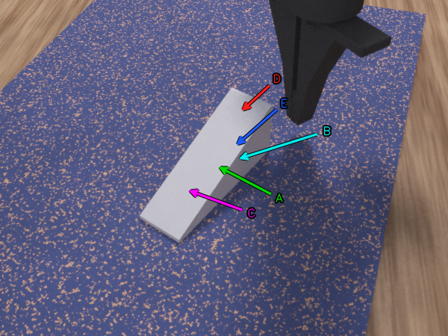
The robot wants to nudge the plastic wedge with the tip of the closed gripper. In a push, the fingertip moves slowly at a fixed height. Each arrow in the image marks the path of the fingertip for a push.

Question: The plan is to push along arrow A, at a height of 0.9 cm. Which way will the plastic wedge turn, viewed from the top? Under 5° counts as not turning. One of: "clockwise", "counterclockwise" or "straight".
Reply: clockwise
